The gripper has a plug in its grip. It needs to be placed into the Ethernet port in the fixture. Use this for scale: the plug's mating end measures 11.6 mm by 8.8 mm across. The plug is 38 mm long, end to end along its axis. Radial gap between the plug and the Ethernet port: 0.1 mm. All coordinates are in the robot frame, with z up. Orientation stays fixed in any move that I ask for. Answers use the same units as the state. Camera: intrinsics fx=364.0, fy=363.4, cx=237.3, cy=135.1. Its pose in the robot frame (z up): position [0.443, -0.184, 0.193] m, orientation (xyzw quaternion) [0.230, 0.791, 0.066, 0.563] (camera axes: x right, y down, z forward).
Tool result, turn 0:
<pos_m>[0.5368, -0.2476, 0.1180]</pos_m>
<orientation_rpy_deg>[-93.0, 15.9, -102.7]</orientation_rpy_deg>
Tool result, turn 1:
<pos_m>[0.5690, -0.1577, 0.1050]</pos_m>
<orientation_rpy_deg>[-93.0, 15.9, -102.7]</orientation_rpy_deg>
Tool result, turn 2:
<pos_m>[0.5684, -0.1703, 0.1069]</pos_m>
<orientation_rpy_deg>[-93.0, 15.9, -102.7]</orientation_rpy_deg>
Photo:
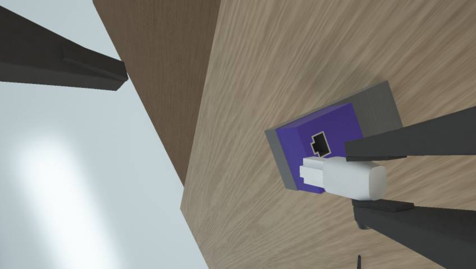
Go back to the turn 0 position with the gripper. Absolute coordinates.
[0.5368, -0.2476, 0.1180]
